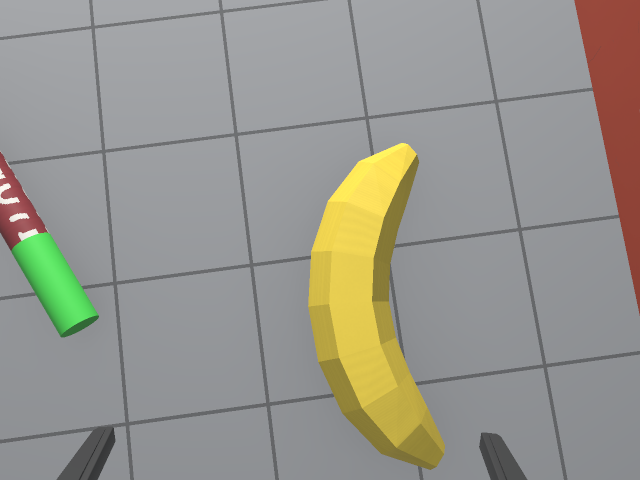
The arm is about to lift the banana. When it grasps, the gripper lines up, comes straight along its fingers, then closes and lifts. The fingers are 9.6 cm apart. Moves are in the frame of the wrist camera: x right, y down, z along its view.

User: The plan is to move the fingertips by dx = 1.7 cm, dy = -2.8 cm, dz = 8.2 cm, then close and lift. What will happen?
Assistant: It's held firmly, and lifts cleanly.

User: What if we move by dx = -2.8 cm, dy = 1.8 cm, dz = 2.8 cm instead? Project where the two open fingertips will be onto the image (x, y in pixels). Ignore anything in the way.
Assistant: (56, 462) and (366, 467)

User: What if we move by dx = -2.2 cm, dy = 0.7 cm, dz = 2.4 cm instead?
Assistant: (68, 430) and (384, 435)

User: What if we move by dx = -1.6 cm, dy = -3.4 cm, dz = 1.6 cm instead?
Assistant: (79, 297) and (409, 303)

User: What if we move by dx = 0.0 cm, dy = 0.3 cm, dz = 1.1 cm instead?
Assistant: (128, 430) and (469, 435)
